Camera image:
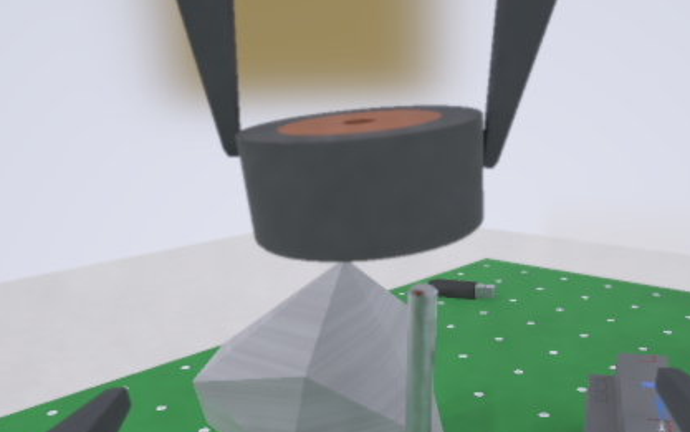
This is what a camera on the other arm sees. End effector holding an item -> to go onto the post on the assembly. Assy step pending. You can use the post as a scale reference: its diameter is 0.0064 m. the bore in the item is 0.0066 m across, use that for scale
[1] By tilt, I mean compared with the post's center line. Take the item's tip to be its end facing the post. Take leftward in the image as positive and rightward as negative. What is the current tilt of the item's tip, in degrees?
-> -5.0°
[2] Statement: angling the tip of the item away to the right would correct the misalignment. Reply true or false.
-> false
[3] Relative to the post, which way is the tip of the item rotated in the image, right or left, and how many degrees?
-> Right, 5.0 degrees
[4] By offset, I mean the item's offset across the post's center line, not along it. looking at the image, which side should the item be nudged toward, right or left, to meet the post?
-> right
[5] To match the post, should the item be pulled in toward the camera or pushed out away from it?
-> Pulled in
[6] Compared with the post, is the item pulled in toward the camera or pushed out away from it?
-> Pushed out
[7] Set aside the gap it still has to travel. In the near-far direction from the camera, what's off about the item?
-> It's too far from the camera.
